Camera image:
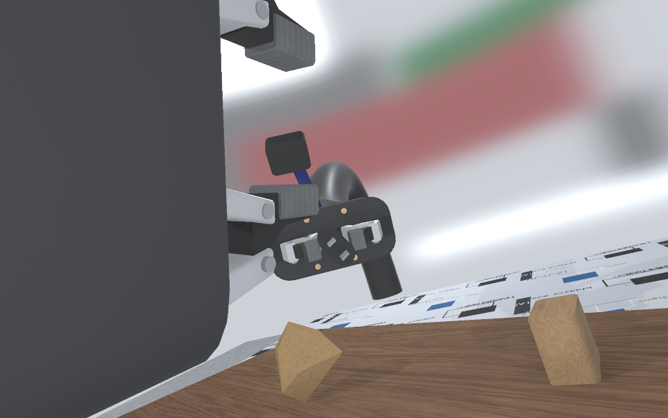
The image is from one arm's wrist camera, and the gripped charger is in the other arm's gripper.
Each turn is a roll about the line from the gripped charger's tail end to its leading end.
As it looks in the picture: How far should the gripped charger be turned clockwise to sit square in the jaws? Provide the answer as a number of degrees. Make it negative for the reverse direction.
32
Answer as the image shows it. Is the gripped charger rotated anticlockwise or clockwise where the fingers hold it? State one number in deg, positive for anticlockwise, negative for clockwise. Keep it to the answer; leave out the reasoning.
32
